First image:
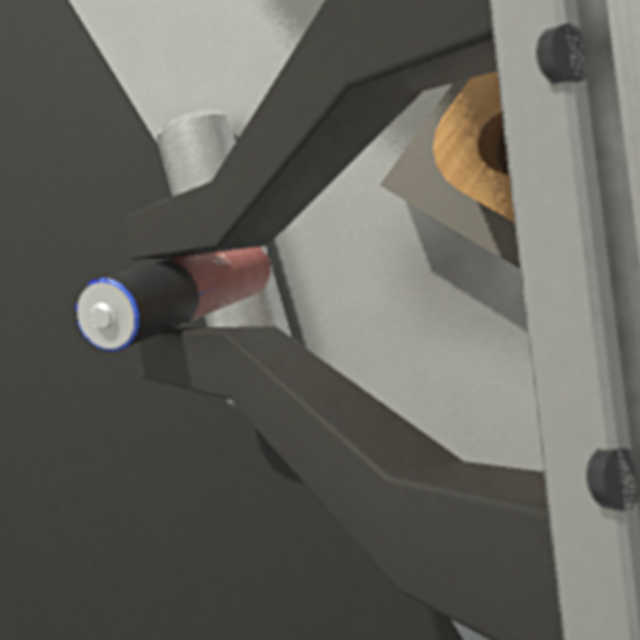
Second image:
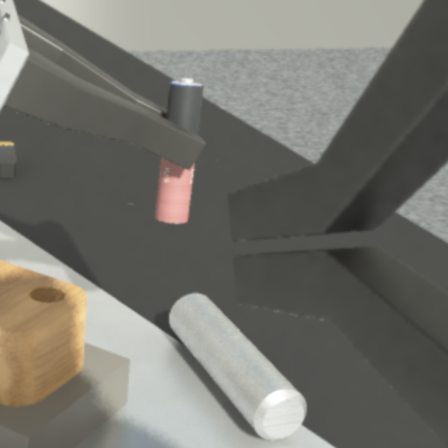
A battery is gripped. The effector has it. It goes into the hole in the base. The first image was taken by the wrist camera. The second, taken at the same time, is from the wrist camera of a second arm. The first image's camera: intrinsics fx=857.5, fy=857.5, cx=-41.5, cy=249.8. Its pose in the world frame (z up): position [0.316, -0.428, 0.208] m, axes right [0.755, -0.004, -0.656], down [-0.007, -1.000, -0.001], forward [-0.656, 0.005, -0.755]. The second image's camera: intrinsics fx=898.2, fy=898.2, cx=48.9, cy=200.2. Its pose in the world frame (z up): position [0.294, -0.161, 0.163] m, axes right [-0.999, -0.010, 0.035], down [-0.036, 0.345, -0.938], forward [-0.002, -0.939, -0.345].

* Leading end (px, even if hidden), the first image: (243, 267)
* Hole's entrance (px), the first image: (515, 141)
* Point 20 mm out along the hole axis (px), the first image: (493, 128)
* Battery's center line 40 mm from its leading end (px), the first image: (120, 310)
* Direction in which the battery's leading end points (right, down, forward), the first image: [0.68, -0.14, 0.72]
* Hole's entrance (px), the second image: (47, 294)
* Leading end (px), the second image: (171, 220)
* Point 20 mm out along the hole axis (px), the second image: (49, 233)
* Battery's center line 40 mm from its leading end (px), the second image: (185, 96)
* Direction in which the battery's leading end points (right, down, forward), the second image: [-0.08, 0.97, 0.21]
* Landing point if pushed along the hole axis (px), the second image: (166, 270)
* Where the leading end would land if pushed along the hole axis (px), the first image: (280, 266)

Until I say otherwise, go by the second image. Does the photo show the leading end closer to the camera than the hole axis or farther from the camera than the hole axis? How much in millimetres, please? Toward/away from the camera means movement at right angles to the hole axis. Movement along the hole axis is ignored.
Farther, 23.8 mm

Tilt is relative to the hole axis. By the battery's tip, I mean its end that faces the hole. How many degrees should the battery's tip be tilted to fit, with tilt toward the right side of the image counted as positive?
2°

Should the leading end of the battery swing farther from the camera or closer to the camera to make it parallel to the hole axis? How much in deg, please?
Farther, 8°

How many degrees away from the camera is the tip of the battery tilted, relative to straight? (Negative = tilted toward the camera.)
-8°

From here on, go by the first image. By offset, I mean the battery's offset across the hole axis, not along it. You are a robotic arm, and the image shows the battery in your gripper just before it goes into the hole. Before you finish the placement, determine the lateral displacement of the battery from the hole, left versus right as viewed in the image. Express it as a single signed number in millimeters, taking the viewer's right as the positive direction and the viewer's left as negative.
-38.9 mm
